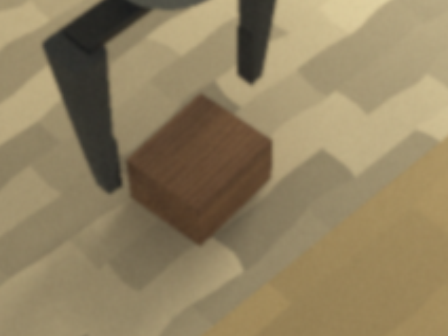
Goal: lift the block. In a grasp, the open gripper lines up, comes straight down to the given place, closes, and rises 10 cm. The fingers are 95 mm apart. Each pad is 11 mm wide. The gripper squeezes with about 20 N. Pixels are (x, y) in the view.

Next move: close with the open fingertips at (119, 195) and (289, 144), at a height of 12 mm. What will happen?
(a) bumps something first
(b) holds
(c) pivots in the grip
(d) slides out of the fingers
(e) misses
b
